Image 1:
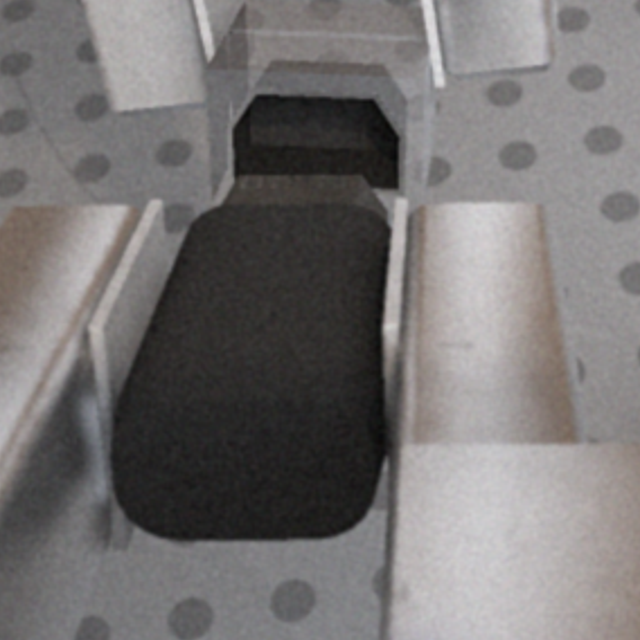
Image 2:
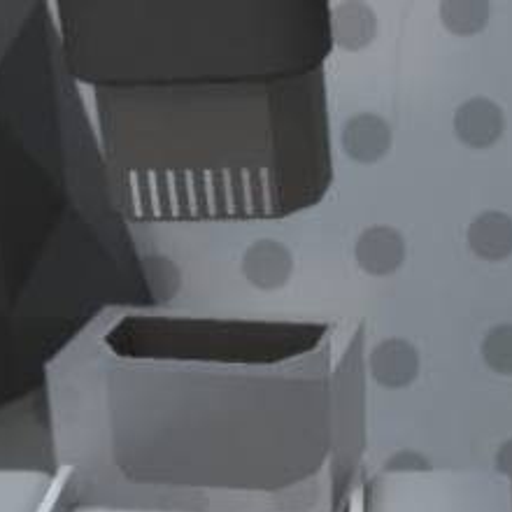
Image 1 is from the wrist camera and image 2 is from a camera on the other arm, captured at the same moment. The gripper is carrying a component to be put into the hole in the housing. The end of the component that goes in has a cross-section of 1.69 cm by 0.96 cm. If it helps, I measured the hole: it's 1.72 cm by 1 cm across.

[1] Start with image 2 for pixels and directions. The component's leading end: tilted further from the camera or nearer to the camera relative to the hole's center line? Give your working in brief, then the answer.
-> Leading end at (218, 202)
10 mm back along its center line: (202, 73)
If it were straight, that would be at (210, 72)
The difference has a component of 0.8 px nearer to the camera
At about 2.36 px/mm, that's 0.8 / 2.36 = 0.3 mm
Its tail end leans asin(0.3 / 10) = 2° that way, so its leading end points further from the camera
So: Further
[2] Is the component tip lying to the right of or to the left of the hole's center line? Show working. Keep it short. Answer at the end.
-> Leading end at (218, 202), hole at (210, 340)
Gap along the axis ≈ 10.0 mm
Pushed straight in, it lands at (225, 323)
Its miss has a component of 15.4 px to the right
Scale that way ≈ 12.44 px/mm
Offset = 15.4 / 12.44 = 1.2 mm
So: Right
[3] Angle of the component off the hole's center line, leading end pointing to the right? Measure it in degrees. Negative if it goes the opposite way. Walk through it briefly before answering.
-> Leading end at (218, 202)
10 mm back along its center line: (202, 73)
If it were straight, that would be at (210, 72)
The difference has a component of 8.0 px to the left
At about 13.21 px/mm, that's 8.0 / 13.21 = 0.6 mm
Its tail end leans asin(0.6 / 10) = 3° that way, so its leading end points to the right
So: 3
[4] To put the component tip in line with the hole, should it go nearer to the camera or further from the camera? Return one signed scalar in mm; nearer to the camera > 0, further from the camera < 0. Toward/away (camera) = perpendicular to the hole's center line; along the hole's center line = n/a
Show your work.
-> Image 2: leading end at (218, 202), hole at (210, 340)
Image 1: leading end at (302, 220), hole at (315, 141)
Let g be the gap along the axis, d the offset away from image 2's camera, and s the offset to the right in image 2
s ≈ 1.2 mm
In image 2 it looks 10.8 mm out along the axis: 0.95 g + 0.33 d = 10.8
In image 1 it looks 7.7 mm out along the axis: 0.4 g + 0.76 d + 0.52 s = 7.7
Solving: g = 10.0 mm, d = 4.1 mm
So: 4.1
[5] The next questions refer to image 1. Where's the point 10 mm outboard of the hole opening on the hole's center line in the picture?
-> (302, 180)
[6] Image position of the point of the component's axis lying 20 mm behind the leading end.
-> (281, 307)
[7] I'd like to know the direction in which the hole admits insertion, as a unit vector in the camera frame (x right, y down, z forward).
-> [0.04, -0.45, 0.89]
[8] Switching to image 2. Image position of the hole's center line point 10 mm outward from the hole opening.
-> (203, 216)
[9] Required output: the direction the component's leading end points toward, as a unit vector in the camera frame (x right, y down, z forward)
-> [0.06, 0.87, 0.49]
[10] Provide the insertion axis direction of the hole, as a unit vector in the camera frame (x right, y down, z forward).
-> [0.01, 0.89, 0.45]
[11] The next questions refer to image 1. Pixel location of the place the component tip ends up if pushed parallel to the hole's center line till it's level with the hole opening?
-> (315, 179)
